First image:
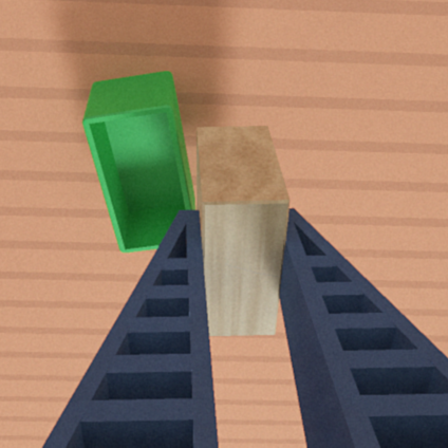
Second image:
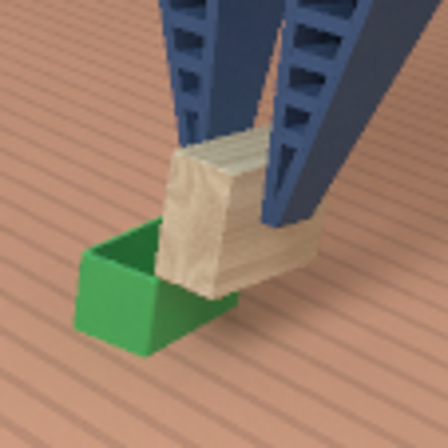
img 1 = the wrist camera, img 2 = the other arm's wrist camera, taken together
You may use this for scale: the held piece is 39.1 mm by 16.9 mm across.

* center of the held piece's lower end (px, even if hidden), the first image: x=229, y=191
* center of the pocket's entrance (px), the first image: x=144, y=186
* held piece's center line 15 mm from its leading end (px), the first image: x=235, y=230
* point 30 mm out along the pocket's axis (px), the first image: x=138, y=272
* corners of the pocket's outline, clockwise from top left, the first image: x=88, y=123, x=166, y=112, x=191, y=241, x=124, y=249
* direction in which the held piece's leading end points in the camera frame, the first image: [-0.01, -0.53, 0.85]
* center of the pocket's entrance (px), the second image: x=168, y=241
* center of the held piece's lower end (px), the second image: x=236, y=268
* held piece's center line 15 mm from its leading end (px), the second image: x=247, y=207
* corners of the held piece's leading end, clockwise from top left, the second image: x=157, y=275, x=259, y=239, x=312, y=262, x=210, y=300
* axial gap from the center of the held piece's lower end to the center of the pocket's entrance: 1 mm
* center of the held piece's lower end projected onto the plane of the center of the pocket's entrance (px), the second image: x=235, y=274
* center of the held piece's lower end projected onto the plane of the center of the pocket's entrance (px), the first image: x=229, y=188
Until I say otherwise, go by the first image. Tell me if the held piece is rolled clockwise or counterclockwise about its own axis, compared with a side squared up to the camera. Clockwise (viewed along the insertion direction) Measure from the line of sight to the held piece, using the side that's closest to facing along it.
clockwise
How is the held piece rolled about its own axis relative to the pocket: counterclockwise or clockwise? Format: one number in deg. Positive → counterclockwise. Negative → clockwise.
-8
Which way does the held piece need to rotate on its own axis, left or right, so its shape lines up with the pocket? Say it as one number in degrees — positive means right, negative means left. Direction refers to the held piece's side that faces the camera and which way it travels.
-8
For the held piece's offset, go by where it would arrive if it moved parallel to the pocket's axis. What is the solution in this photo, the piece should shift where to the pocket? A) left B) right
A
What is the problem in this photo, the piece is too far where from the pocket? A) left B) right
B
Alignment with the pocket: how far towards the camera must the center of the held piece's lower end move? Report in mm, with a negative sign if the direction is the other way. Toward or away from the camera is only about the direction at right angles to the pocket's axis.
2
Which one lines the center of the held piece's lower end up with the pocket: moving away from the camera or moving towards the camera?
towards
